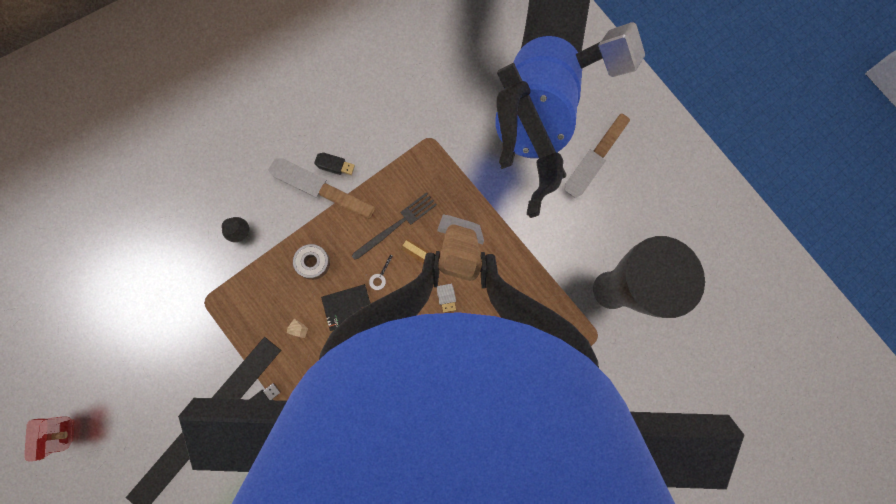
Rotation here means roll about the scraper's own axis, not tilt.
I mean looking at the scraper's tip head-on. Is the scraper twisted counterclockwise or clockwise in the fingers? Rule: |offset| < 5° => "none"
Counterclockwise
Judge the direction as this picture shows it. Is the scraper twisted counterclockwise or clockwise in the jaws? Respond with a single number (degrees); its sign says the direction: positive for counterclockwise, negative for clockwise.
-15
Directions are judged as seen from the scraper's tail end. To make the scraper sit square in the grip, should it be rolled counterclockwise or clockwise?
Counterclockwise
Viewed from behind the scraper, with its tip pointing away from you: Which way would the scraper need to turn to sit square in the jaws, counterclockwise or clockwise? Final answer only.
Counterclockwise
